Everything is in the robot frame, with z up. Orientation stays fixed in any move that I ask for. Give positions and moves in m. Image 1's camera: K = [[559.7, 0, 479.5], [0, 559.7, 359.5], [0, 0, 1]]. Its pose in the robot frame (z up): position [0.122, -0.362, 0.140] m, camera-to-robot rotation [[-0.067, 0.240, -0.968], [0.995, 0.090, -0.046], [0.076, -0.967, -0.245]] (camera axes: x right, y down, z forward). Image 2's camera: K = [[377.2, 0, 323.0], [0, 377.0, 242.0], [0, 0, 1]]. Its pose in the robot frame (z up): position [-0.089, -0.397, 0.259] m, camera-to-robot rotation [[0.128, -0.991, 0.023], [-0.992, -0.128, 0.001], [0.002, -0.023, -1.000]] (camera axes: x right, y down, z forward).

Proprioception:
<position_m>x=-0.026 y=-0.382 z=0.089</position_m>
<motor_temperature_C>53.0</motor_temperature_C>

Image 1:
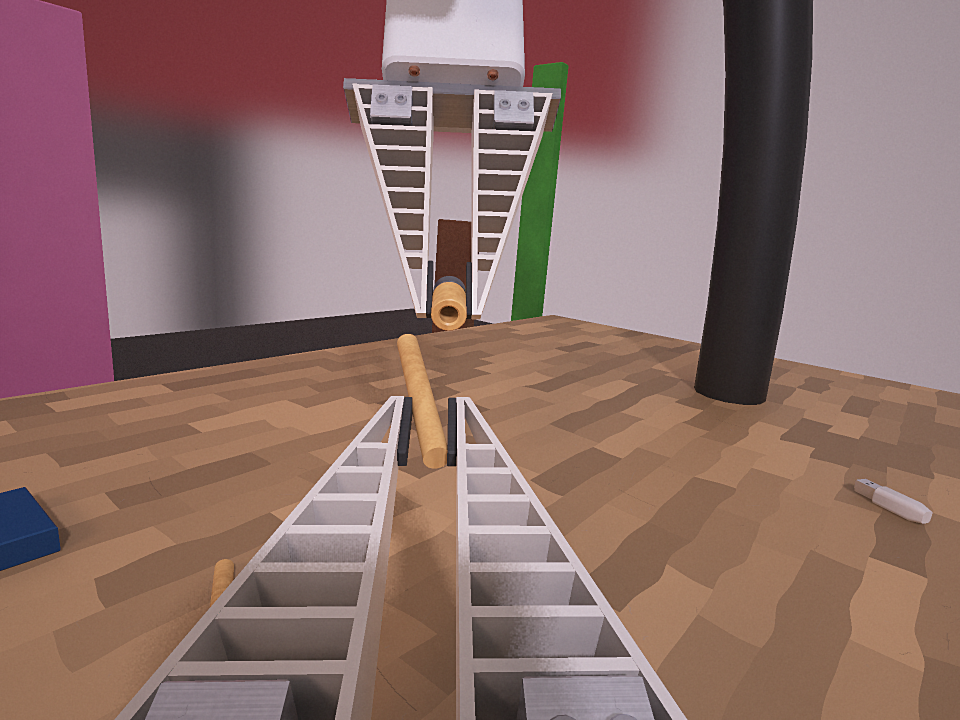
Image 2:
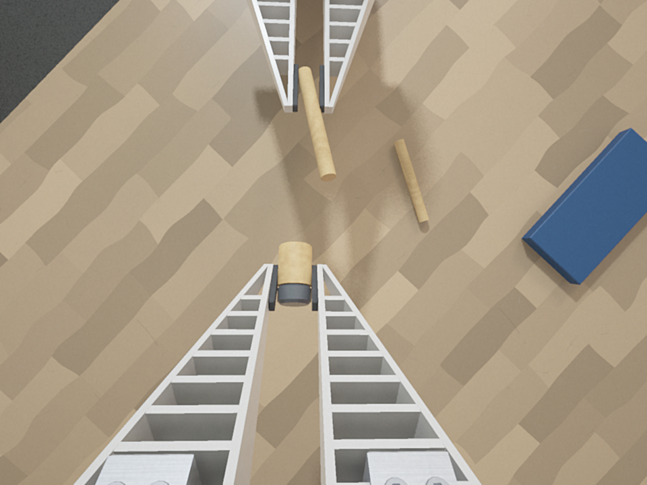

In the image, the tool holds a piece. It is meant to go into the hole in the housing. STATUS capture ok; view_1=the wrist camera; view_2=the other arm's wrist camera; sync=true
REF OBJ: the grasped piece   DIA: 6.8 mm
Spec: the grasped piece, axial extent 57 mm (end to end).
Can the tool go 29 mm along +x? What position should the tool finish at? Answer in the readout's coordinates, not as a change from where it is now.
x=0.003 y=-0.382 z=0.089
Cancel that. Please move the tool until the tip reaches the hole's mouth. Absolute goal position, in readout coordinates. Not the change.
x=-0.057 y=-0.372 z=0.094
